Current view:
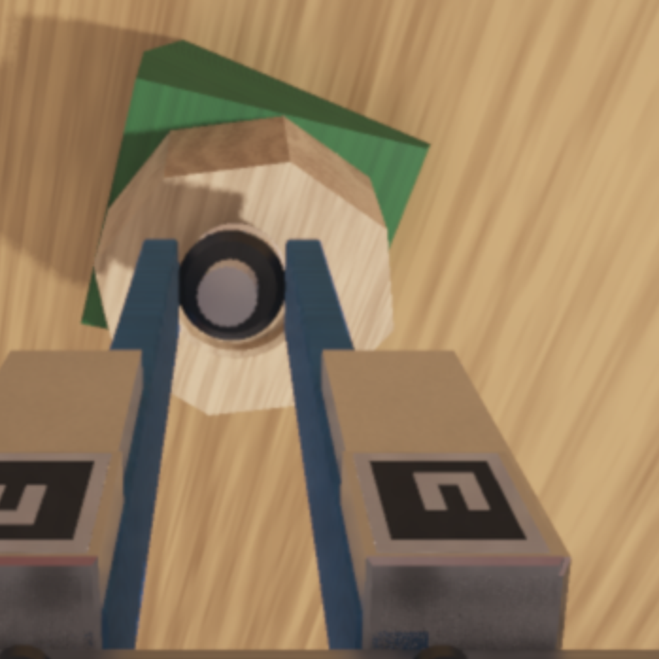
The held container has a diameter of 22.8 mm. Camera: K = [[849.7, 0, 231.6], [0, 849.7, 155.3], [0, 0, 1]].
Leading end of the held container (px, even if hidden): x=236, y=271
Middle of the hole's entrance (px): x=236, y=304
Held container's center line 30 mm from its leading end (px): x=229, y=290
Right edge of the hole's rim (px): x=297, y=303
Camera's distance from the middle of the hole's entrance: 21.2 cm
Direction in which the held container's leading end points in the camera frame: [0.05, 0.01, 1.00]
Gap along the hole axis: 5 mm
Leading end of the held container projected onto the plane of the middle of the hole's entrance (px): x=236, y=259
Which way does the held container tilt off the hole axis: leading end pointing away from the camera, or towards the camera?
Away
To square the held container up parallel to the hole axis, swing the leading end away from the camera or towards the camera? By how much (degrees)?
Towards, 25 degrees
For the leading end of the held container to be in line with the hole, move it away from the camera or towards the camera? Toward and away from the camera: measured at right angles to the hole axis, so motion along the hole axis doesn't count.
Away
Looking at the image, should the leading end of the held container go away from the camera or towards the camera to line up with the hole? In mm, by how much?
Away, 13 mm
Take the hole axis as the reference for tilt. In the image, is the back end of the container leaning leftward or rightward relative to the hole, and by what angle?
Leftward, 3°
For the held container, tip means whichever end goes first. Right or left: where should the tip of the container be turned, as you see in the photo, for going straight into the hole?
left
